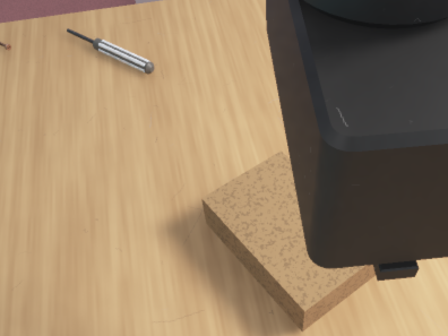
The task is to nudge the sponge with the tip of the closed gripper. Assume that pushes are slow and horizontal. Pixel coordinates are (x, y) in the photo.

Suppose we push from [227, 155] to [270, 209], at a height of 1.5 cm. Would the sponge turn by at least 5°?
No
